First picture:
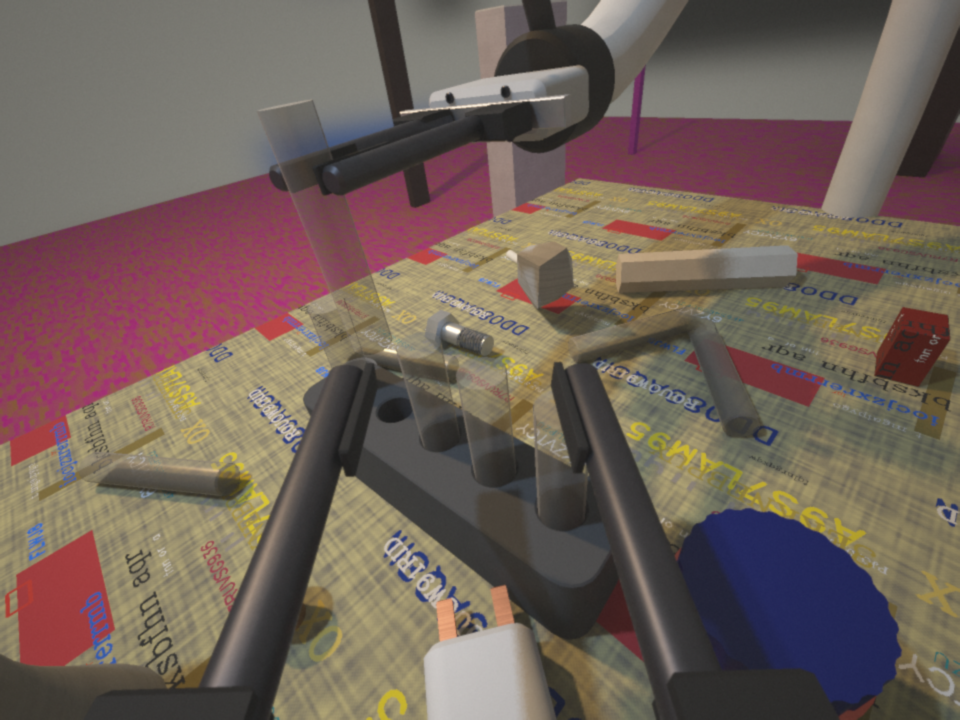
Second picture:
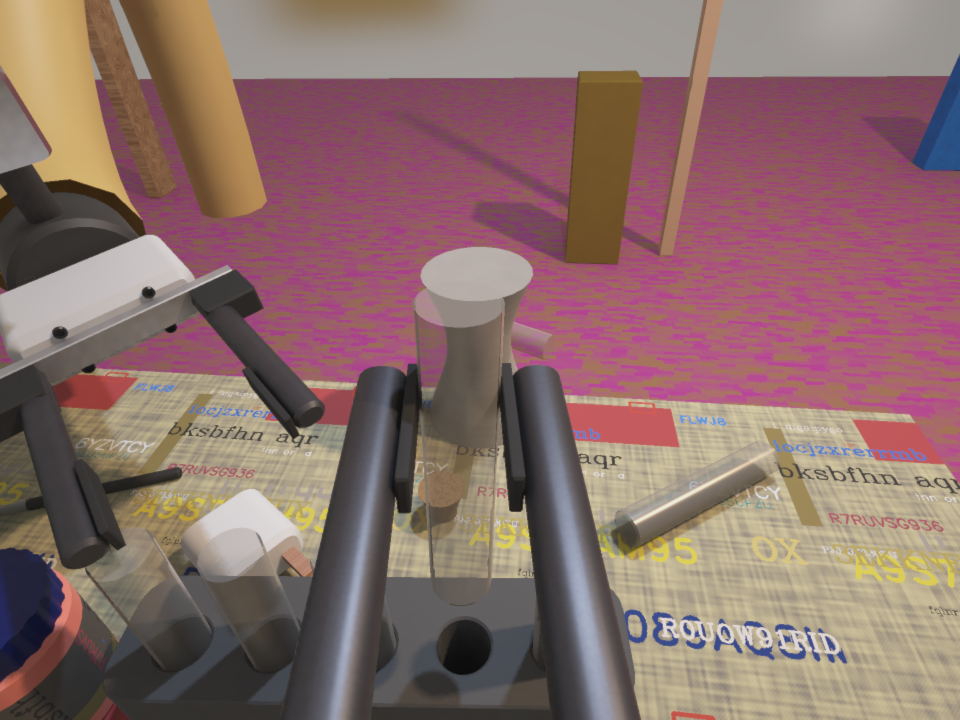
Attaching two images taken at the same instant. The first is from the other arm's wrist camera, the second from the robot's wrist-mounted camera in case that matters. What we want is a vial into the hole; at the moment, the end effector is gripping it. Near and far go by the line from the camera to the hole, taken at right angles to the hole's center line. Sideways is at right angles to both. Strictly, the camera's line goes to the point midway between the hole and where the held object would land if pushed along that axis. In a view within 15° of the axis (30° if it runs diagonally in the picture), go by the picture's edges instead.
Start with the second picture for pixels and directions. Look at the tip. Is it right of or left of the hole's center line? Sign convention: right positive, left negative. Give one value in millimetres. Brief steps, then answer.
Tip at (461, 579), hole at (463, 645)
Gap along the axis ≈ 40.0 mm
Pushed straight in, it lands at (466, 645)
Its miss has a component of 2.8 px right
Scale that way ≈ 2.94 px/mm
Offset = 2.8 / 2.94 = 1.0 mm
Answer: +1.0
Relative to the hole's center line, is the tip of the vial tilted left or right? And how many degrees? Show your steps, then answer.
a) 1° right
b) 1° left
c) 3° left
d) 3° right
Tip at (461, 579)
50 mm back along its center line: (460, 462)
If it were straight, that would be at (451, 465)
The difference has a component of 8.9 px right
At about 4.11 px/mm, that's 8.9 / 4.11 = 2.2 mm
Its upper end leans asin(2.2 / 50) = 3° that way, so its tip points left
Answer: c
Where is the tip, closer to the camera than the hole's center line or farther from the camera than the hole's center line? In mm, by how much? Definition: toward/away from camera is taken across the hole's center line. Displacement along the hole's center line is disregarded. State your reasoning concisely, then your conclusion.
The second picture: tip at (461, 579), hole at (463, 645)
The first picture: tip at (373, 344), hole at (395, 408)
Let g be the gap along the axis, d the offset away from the second picture's camera, and s the offset to the right in the second picture
s ≈ 1.0 mm
In the second picture it looks 17.4 mm out along the axis: 0.44 g + 0.9 d = 17.4
In the first picture it looks 30.8 mm out along the axis: 0.76 g - 0.39 d + 0.52 s = 30.8
Solving: g = 39.8 mm, d = -0.1 mm
Answer: 0.1 mm closer
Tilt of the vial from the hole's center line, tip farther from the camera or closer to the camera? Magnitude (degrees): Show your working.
If it were straight, the vial would be seen about 31° from end-on
It's seen about 32° from end-on
Its upper end leans 32 - 31 = 1° farther from the camera, so its tip points closer to the camera
Answer: 1° closer
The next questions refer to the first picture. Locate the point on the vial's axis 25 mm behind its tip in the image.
(355, 296)
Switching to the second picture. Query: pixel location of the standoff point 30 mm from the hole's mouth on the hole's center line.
(459, 597)
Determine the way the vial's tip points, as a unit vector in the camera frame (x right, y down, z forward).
[-0.02, 0.81, 0.59]
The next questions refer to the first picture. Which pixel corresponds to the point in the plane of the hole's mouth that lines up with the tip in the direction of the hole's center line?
(394, 408)
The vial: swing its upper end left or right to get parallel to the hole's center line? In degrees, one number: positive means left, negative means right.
-2
